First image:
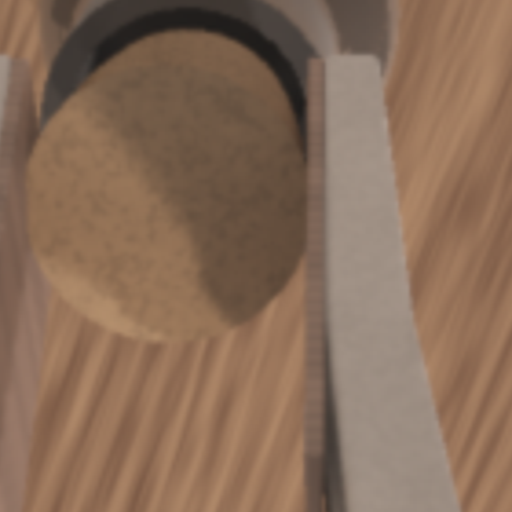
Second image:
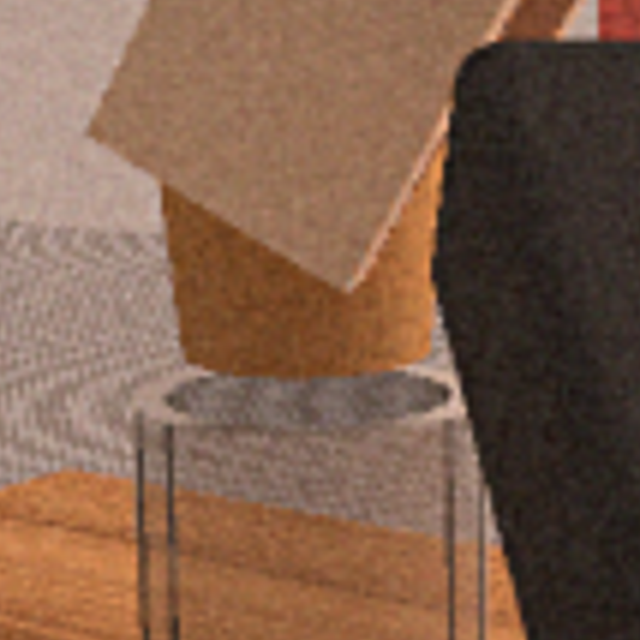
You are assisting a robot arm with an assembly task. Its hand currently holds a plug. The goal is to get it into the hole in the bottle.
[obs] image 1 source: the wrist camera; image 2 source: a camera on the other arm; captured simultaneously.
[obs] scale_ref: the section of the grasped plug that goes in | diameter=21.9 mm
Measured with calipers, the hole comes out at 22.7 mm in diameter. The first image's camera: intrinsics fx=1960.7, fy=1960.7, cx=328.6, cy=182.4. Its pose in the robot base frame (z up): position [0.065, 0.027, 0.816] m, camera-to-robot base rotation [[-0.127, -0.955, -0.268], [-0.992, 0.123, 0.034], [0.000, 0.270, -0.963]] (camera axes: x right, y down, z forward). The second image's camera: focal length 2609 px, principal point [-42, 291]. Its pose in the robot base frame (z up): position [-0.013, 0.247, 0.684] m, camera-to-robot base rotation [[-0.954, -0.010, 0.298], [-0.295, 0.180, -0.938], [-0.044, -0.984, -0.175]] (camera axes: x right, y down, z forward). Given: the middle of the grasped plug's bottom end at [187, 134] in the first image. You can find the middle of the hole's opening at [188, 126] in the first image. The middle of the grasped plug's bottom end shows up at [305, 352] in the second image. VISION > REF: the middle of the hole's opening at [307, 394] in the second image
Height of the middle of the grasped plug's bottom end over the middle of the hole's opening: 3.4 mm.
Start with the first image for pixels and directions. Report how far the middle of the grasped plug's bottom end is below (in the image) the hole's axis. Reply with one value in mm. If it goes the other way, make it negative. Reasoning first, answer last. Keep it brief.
Leading end at [187, 134], hole at [188, 126]
Gap along the axis ≈ 3.4 mm
Pushed straight in, it lands at [190, 125]
Its miss has a component of 1.3 px toward the top of the picture
Scale that way ≈ 10.37 px/mm
Offset = 1.3 / 10.37 = 0.1 mm
=> -0.1
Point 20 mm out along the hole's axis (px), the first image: [172, 184]
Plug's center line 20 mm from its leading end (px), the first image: [171, 193]
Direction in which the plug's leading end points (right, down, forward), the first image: [0.00, -0.27, 0.96]
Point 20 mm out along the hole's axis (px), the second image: [301, 145]
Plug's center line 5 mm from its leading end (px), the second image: [303, 290]
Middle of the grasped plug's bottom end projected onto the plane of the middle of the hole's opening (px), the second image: [306, 394]
